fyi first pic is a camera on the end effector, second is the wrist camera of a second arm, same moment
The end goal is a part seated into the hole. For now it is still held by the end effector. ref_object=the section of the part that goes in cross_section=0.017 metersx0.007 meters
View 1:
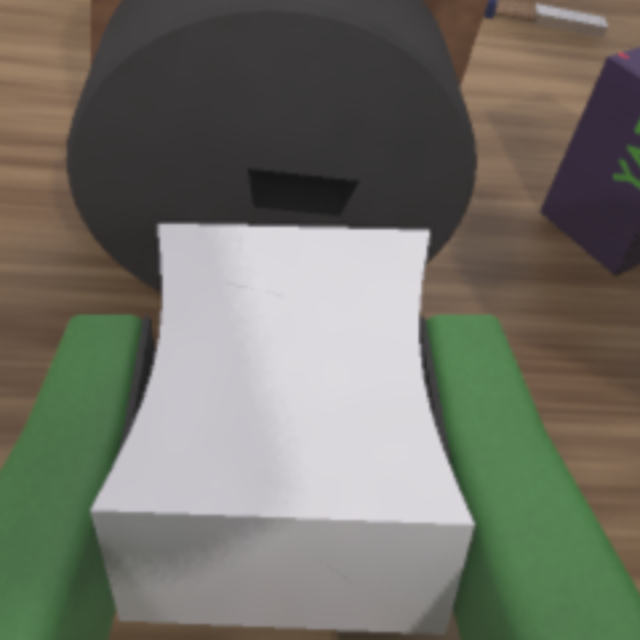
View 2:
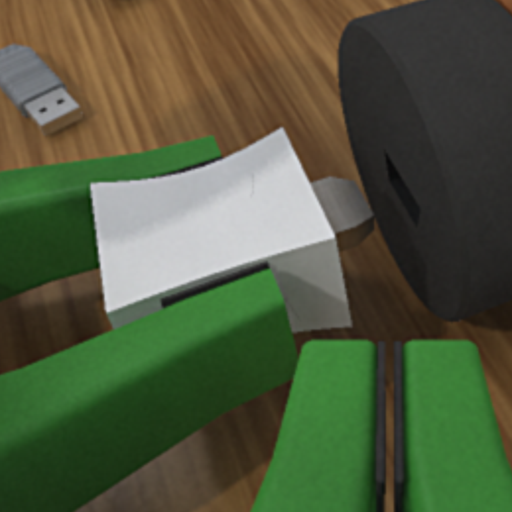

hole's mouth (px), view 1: (300, 193)
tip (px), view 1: (294, 235)
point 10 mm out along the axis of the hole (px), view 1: (301, 236)
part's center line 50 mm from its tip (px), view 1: (281, 563)
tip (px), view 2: (365, 206)
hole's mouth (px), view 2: (402, 191)
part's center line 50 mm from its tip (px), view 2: (124, 284)
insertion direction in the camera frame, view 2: [0.92, -0.30, 0.26]
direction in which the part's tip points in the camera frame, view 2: [0.93, -0.28, 0.23]
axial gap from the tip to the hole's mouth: 8.1 mm
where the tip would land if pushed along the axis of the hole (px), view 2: (401, 194)
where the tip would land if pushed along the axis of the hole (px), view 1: (294, 200)
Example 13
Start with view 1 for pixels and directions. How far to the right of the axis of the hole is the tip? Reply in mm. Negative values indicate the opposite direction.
-1.0
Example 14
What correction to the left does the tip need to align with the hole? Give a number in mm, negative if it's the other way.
-1.0
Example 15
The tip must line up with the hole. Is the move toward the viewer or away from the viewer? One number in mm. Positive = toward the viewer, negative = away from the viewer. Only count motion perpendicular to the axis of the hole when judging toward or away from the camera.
1.6
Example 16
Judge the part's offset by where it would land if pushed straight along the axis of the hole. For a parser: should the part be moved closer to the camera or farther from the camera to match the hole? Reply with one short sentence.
It should be moved closer to the camera.
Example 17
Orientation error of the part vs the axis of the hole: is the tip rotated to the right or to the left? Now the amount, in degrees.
right, 2 degrees
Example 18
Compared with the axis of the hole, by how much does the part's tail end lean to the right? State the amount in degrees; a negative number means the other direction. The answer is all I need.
-2
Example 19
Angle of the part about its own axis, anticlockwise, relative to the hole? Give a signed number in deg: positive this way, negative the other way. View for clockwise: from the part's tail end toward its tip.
8
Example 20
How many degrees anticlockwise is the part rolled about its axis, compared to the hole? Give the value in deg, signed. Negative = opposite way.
8
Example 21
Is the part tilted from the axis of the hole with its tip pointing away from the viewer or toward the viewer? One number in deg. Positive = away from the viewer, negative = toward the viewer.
0
